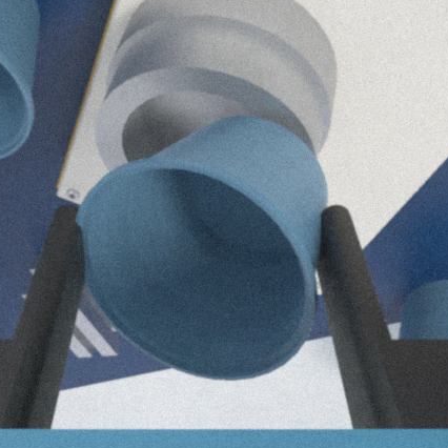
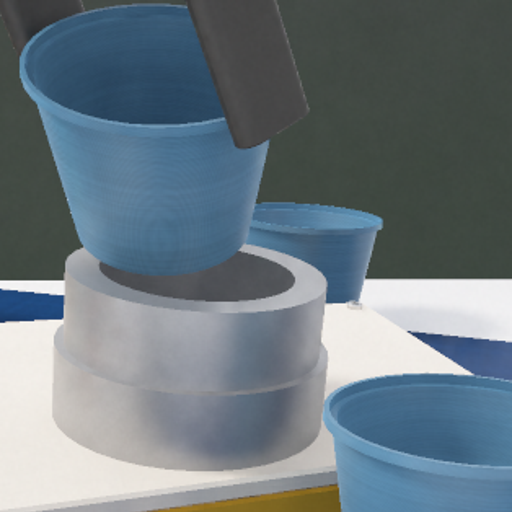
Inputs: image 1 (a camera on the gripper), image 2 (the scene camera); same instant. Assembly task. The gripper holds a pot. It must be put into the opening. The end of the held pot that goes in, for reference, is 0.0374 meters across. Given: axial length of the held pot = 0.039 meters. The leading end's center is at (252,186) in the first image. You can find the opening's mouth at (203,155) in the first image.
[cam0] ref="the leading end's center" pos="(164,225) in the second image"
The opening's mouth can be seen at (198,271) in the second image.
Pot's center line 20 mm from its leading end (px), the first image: (222,229)
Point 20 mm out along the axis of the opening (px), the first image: (186,216)
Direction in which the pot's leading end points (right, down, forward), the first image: [0.39, -0.49, 0.78]
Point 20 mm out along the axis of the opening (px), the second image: (204,179)
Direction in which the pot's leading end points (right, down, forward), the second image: [-0.08, 0.75, 0.66]
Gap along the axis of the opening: 7 mm
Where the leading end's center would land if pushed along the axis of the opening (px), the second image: (162,254)
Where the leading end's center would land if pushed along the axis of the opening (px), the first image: (256,167)
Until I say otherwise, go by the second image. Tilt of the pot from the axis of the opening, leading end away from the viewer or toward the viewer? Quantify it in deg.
20° away
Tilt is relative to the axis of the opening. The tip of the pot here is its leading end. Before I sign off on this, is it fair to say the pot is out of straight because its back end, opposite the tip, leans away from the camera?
No
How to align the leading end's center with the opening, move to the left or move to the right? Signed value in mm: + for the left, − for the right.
-8
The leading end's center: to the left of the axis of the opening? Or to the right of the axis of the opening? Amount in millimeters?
8 mm left
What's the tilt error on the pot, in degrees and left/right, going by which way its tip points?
4° right
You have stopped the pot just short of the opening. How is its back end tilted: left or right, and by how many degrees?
Left, 4°
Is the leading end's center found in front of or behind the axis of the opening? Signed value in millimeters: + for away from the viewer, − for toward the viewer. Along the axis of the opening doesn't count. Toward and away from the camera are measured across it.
11
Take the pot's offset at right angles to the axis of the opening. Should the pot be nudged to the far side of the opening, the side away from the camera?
No
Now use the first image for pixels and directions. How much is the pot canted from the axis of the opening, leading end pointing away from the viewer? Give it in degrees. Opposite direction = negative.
15
